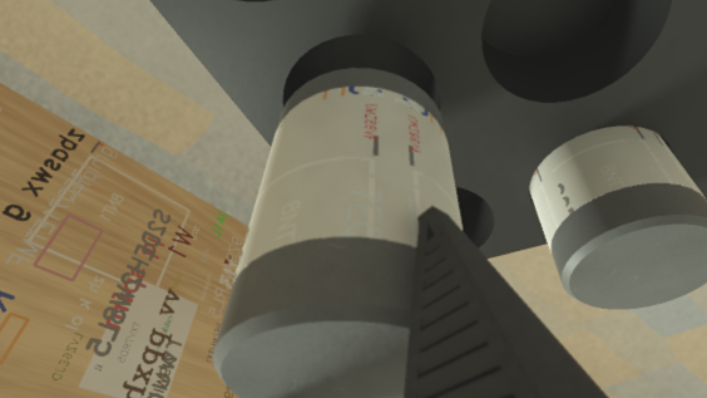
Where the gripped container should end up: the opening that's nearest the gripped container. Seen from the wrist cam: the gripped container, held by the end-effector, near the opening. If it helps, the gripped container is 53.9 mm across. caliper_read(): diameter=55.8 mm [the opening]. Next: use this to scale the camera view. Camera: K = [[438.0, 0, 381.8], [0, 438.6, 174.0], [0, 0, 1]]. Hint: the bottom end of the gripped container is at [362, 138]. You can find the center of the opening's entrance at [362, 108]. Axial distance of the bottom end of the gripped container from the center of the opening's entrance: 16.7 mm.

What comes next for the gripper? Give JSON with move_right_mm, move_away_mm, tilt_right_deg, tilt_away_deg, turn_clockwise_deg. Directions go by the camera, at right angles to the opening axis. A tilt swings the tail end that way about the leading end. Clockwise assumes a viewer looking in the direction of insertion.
{"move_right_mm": -0.6, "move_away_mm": 0.2, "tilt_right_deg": 0, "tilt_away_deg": 0, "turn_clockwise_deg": 0}
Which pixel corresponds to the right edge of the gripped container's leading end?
[437, 142]
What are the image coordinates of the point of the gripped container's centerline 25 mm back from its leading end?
[359, 193]
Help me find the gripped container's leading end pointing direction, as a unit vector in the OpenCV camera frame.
[0.00, -0.69, 0.72]
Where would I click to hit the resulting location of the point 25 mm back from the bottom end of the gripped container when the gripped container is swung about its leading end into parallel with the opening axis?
[359, 193]
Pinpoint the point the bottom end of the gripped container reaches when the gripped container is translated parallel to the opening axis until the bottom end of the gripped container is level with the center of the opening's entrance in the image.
[363, 108]
